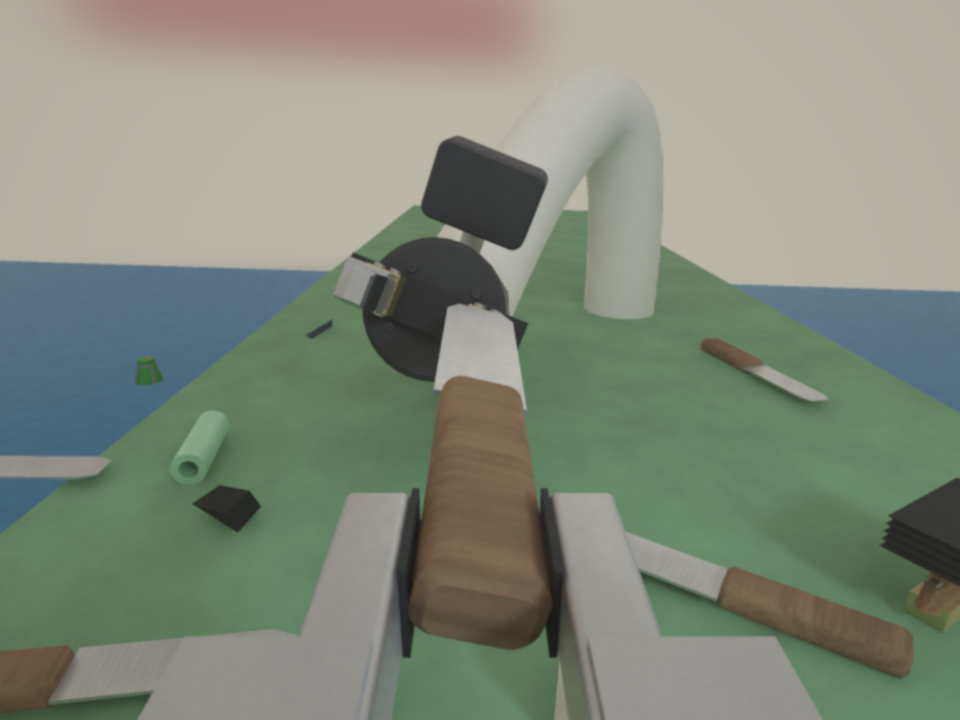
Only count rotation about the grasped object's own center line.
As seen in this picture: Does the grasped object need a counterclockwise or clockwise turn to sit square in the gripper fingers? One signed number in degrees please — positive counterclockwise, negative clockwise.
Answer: 14
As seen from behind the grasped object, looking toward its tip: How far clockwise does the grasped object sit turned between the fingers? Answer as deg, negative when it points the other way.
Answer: 14
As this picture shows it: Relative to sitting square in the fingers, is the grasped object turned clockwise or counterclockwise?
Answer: Clockwise
